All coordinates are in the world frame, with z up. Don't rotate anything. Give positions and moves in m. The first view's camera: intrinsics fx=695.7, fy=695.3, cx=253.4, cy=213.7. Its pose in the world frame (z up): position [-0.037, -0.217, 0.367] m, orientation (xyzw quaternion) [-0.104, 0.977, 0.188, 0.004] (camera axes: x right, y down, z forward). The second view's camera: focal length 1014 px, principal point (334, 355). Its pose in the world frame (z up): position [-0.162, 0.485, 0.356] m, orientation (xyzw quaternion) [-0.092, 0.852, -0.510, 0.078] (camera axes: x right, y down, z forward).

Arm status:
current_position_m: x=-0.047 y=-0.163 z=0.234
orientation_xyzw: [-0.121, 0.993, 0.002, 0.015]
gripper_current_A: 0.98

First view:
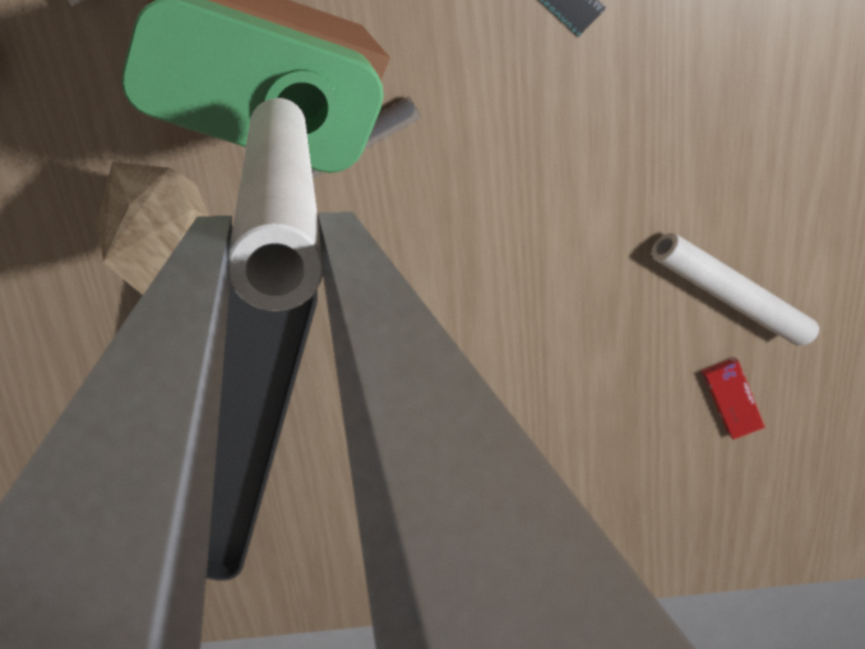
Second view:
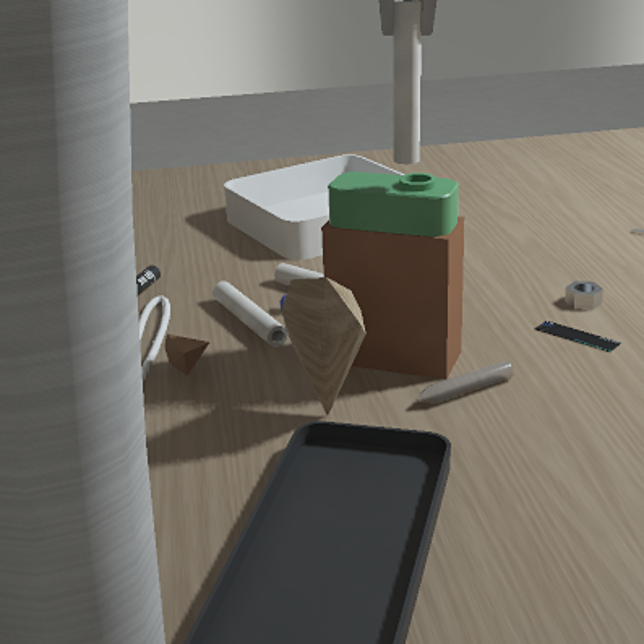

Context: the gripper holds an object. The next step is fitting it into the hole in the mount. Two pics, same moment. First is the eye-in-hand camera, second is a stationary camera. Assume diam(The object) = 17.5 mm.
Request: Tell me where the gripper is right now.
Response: x=-0.047 y=-0.163 z=0.234
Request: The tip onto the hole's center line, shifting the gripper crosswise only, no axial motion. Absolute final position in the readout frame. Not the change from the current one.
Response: x=-0.054 y=-0.167 z=0.234
